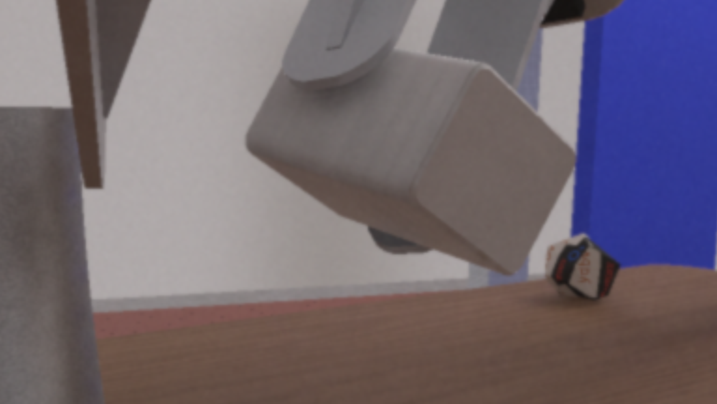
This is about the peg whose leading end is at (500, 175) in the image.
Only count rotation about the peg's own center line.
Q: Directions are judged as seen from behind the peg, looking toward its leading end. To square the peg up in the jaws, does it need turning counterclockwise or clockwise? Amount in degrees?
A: Counterclockwise, 21 deg
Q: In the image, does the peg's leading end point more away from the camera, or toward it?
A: Toward
